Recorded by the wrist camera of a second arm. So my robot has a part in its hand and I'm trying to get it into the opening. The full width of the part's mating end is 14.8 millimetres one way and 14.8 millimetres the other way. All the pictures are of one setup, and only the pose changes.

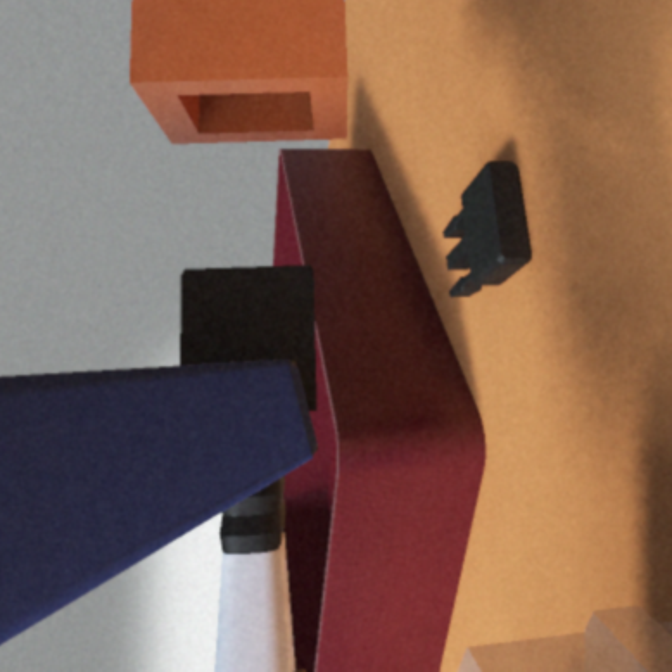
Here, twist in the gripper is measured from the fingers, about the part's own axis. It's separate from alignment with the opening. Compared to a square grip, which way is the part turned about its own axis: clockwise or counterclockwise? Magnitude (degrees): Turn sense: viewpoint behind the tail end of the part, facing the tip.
2° counterclockwise

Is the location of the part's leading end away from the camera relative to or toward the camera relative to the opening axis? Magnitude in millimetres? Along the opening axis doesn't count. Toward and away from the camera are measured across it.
0.1 mm toward

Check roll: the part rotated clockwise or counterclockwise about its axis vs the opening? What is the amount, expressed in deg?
2° clockwise
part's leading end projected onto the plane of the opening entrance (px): (251, 114)

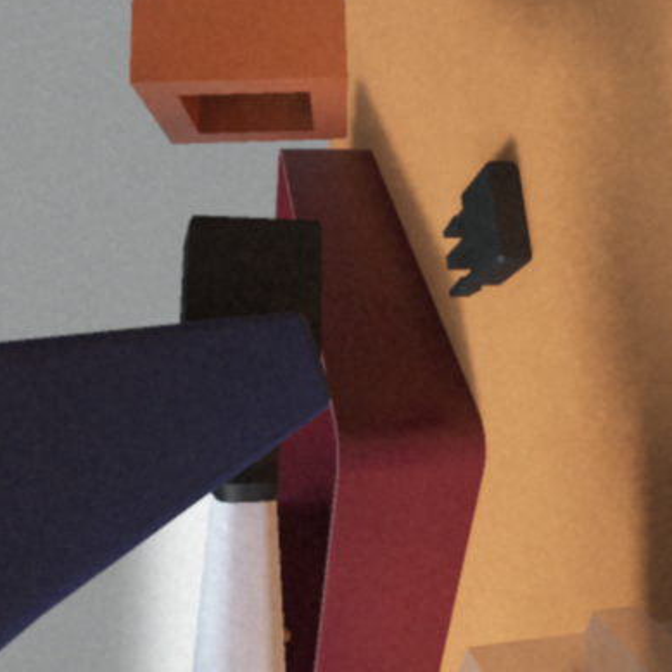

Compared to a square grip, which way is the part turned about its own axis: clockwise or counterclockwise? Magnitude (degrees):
0°

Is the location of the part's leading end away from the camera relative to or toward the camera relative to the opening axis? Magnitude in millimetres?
1.9 mm toward

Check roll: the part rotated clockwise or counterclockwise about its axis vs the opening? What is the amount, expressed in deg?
13° clockwise
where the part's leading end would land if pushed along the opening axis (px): (248, 109)

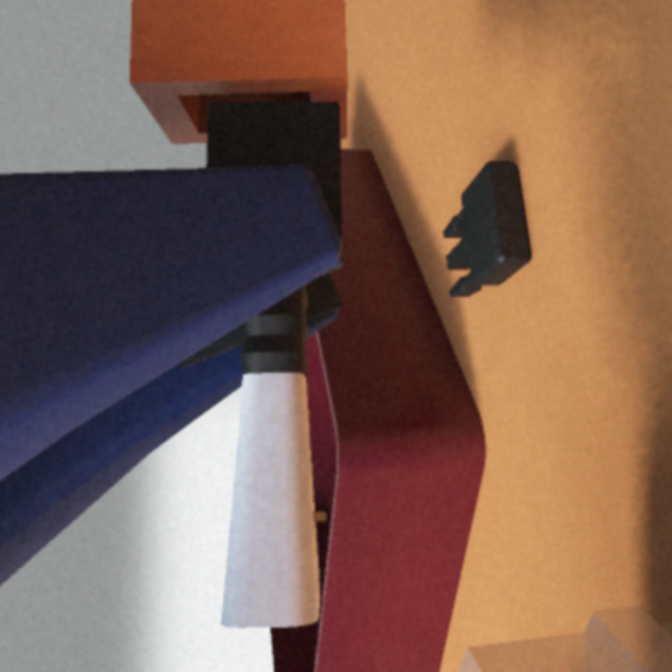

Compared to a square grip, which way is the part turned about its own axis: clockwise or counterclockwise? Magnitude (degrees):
0°

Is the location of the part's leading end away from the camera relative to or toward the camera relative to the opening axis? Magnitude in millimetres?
4.8 mm toward

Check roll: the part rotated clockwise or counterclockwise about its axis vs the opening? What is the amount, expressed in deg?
1° clockwise
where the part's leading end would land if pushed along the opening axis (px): (278, 101)
